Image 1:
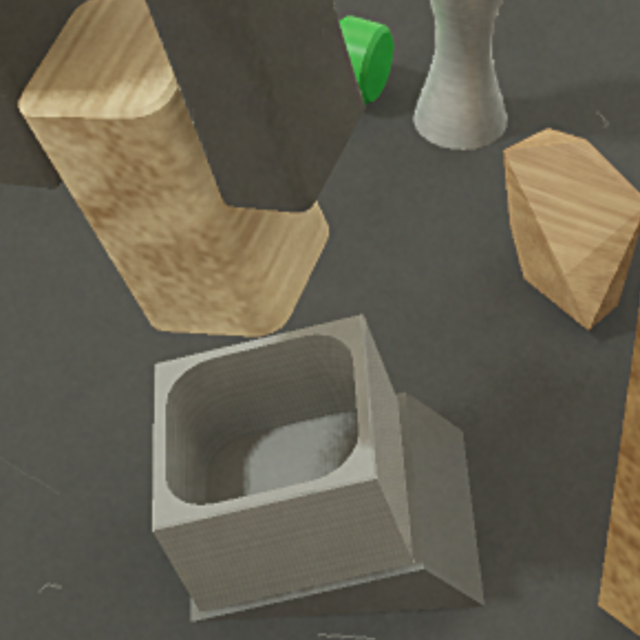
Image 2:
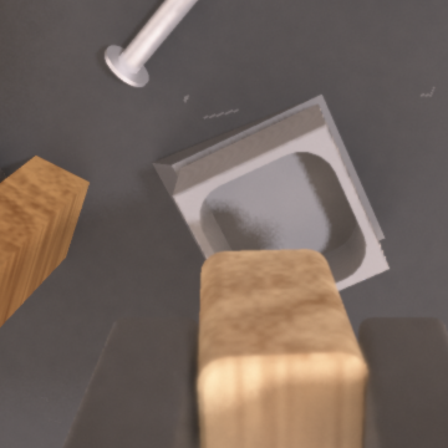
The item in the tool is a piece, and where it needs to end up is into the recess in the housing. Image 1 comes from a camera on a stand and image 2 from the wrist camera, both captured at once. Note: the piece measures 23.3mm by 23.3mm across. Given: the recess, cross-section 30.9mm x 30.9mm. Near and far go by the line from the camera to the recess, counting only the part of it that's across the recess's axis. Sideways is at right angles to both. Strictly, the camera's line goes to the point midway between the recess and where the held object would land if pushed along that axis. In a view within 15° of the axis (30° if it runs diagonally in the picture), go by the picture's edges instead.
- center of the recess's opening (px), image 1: (260, 417)
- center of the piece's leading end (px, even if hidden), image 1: (241, 277)
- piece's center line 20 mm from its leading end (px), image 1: (187, 179)
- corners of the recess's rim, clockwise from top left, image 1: (166, 369), (350, 324), (361, 469), (165, 515)
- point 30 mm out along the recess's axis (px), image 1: (195, 283)
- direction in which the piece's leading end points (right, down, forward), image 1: [0.27, 0.62, 0.74]
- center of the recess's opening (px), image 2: (283, 233)
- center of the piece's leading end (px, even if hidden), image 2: (265, 307)
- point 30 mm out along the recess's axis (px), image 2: (289, 290)
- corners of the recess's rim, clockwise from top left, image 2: (186, 201), (320, 138), (377, 265), (250, 320)
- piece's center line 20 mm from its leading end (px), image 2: (272, 356)
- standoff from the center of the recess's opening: 26.9 mm
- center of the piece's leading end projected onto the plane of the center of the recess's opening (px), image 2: (264, 255)
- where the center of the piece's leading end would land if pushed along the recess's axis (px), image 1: (296, 396)

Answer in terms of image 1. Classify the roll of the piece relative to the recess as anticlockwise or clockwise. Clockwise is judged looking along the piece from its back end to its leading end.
clockwise

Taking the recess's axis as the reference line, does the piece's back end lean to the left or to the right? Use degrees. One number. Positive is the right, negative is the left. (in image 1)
-3

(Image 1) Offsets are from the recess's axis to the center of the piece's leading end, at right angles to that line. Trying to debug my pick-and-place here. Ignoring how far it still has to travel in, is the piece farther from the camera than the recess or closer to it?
Farther

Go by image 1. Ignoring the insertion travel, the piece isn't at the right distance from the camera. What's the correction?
Bring it closer to the camera.

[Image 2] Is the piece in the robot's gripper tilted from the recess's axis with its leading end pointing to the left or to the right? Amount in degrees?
3 deg left

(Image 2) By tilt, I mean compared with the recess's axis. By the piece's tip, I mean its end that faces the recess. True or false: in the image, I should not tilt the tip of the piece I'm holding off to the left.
True

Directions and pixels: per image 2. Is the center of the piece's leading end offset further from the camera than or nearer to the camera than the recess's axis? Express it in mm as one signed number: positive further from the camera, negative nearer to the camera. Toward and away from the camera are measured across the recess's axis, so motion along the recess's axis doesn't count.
4.6

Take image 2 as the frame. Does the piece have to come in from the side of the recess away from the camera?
Yes
